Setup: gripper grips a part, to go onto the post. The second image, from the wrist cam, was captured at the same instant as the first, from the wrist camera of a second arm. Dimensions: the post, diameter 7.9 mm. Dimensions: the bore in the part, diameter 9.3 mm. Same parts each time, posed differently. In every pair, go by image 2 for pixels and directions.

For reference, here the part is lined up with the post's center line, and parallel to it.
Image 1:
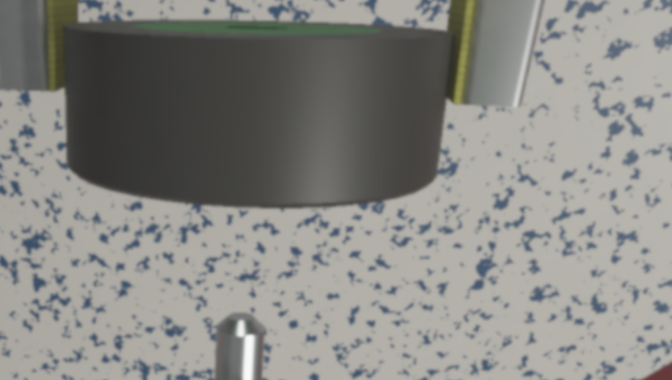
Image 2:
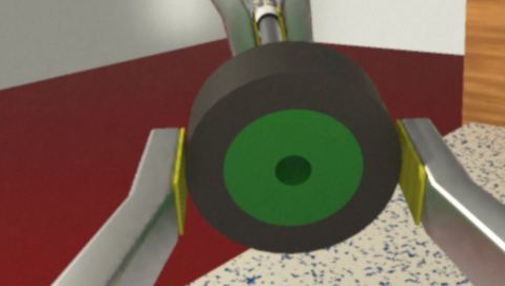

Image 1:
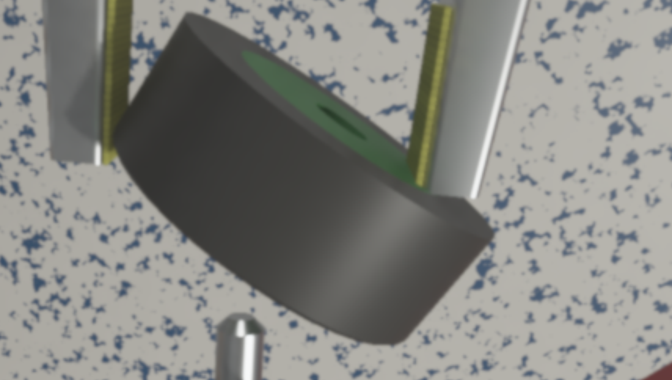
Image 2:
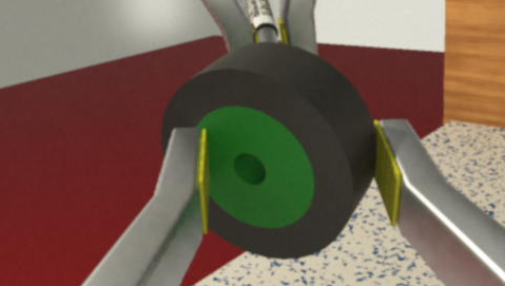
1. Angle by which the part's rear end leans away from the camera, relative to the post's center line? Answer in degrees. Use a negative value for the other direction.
-9
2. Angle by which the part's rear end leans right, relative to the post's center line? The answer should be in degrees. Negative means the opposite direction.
-31
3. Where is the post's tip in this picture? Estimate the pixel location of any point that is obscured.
[285, 108]
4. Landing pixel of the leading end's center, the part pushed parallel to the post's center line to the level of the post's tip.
[277, 109]

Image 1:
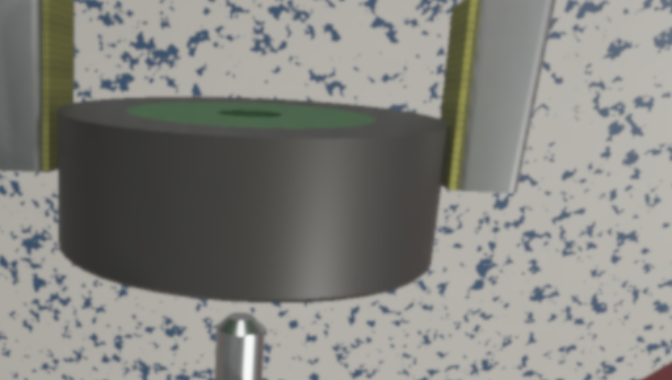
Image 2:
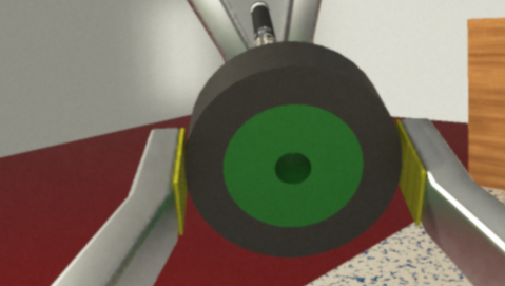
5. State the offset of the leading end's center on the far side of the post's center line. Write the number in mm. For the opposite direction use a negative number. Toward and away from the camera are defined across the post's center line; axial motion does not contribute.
-5.4
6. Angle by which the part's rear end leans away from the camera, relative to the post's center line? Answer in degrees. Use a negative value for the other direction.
2
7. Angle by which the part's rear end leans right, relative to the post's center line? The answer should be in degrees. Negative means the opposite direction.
-1
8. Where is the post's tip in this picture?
[283, 132]
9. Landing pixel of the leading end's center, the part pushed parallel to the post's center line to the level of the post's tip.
[283, 116]

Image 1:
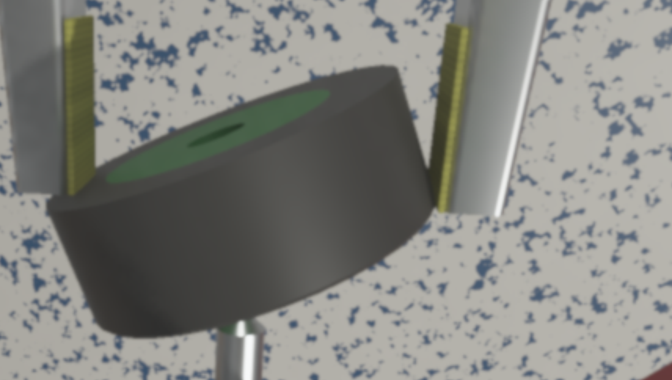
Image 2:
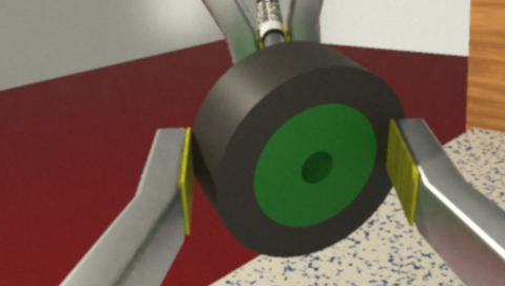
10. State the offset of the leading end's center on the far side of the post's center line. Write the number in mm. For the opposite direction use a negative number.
-1.2
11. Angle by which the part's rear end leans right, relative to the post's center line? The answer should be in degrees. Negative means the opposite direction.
22
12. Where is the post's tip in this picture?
[287, 117]
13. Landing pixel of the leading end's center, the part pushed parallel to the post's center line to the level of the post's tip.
[279, 115]

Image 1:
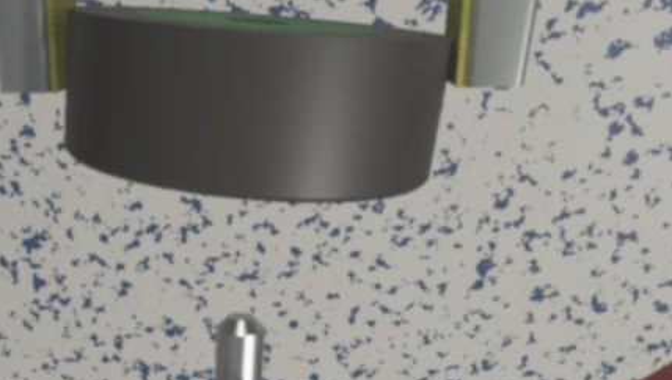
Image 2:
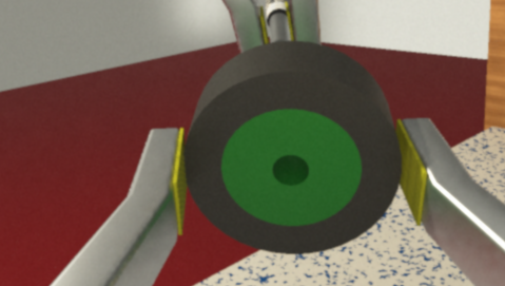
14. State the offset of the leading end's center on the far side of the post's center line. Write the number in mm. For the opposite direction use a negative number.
1.7
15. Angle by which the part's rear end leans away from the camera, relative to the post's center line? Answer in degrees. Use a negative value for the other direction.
-1
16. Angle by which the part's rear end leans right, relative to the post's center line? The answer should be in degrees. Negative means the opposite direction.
-3
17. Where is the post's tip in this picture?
[284, 86]
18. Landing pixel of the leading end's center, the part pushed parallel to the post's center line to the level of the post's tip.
[287, 90]

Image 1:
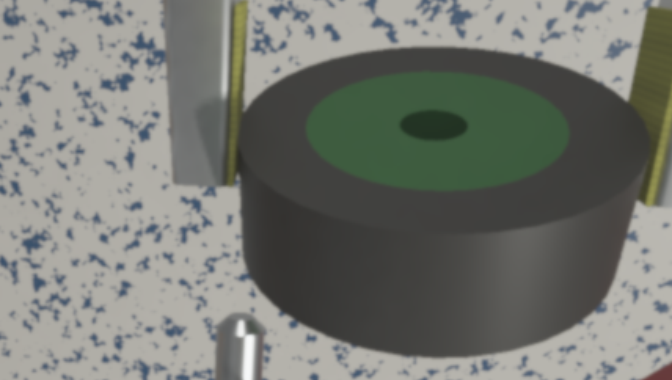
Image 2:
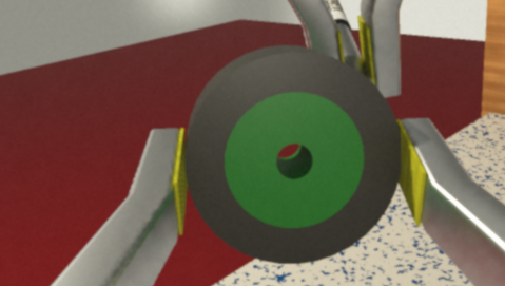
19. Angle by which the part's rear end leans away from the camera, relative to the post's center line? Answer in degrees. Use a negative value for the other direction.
-18
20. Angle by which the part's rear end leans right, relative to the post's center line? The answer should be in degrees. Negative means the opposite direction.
8
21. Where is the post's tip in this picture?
[370, 108]
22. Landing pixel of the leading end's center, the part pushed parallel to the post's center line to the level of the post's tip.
[280, 118]
